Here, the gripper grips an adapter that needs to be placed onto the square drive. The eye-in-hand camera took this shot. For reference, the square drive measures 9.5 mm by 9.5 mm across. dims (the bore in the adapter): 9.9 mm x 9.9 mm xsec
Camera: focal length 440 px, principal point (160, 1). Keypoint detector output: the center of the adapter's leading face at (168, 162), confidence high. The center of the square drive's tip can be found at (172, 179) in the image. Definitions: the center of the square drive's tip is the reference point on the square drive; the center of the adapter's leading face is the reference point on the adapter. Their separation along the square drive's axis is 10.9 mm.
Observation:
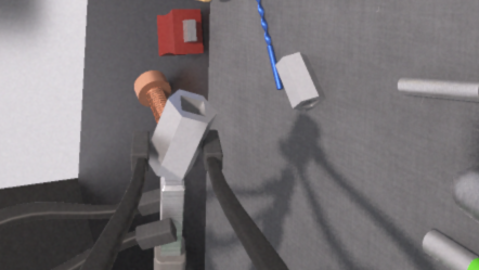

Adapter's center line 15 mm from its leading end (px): (180, 134)
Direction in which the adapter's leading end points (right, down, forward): [-0.32, 0.88, 0.35]
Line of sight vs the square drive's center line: 40°
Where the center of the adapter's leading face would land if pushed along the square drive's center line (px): (167, 181)
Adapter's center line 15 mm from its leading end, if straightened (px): (168, 135)
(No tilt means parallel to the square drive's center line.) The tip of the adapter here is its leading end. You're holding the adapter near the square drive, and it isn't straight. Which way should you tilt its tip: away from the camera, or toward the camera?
away
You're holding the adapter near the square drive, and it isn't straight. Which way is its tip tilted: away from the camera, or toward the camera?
toward
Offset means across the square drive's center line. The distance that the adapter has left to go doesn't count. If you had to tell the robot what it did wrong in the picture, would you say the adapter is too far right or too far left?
I'd say it's too far left.
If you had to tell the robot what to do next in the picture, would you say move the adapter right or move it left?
I'd say move it right.
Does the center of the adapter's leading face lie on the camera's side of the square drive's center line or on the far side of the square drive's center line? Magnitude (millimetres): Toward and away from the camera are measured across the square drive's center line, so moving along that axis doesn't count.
1 mm to the camera's side
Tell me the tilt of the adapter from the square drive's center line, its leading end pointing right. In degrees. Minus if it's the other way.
-17
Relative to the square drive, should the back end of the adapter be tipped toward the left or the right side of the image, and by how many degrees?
Toward the left side, 17 degrees
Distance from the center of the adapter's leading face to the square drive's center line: 3 mm
